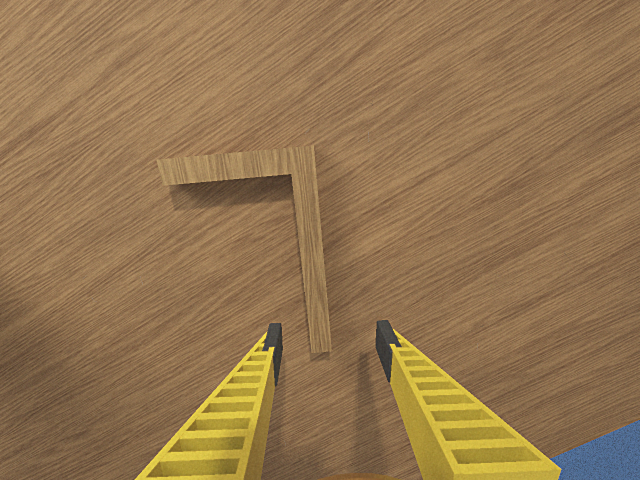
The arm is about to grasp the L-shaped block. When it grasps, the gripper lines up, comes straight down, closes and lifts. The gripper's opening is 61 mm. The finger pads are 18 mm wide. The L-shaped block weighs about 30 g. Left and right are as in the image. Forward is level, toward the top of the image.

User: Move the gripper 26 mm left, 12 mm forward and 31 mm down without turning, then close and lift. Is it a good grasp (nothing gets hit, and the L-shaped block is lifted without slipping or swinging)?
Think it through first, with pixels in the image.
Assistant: Open fingertips: (251, 297) and (332, 295)
Their height above the table: 8 mm
Way in: clear.
The fingers overlap it by 6 mm from their tips.
Width at the pads: 17 mm
Once gripped, the pads press on it head-on.
Weight: about 30 g
Center of mass: (284, 228), 57 mm horizontally from the middle of where it's gripped
The pads can hold that.
Answer: Yes.

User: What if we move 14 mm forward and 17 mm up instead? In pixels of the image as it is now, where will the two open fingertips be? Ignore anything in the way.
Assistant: (278, 333) and (384, 330)

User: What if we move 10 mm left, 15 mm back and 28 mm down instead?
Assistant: (273, 331) and (352, 328)

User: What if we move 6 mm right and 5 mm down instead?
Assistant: (292, 332) and (383, 329)

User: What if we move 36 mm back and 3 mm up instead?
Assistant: (283, 385) and (373, 382)

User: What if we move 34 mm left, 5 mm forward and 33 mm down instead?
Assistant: (241, 305) and (321, 303)

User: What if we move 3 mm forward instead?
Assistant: (282, 332) and (376, 329)

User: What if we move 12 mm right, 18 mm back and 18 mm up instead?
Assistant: (300, 380) and (400, 377)
